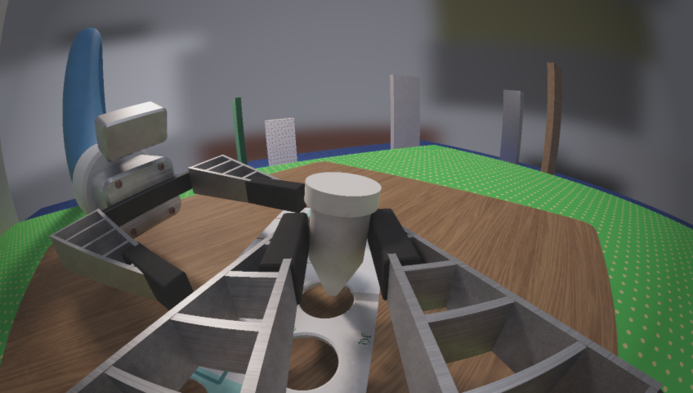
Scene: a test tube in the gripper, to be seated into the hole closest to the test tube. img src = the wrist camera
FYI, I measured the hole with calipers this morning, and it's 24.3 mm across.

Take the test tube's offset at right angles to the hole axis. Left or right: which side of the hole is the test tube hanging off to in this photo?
right

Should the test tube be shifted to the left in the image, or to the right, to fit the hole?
It should be shifted to the left.

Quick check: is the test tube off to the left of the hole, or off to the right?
It's off to the right.

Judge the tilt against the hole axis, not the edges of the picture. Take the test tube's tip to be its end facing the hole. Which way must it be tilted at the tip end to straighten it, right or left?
right

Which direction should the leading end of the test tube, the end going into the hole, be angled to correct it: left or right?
right
